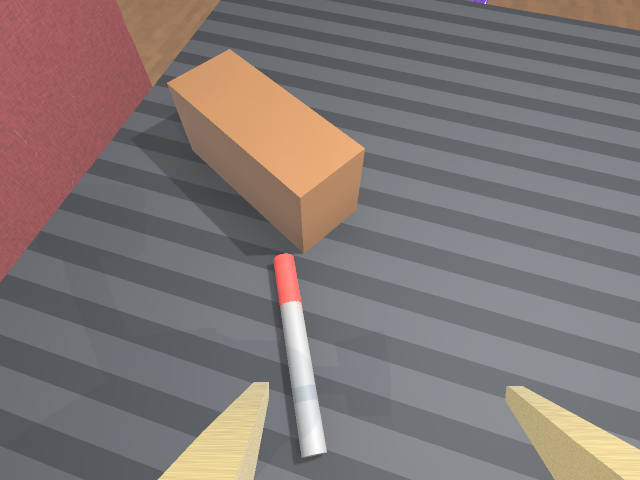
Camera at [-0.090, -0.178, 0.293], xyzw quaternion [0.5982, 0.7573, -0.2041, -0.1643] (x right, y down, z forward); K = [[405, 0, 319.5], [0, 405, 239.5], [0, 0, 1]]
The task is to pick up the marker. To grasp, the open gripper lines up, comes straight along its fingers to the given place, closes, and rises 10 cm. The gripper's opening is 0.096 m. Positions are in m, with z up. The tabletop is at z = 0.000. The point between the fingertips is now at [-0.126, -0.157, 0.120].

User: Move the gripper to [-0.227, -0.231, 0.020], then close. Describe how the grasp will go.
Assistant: The fingers miss it, and close on air.
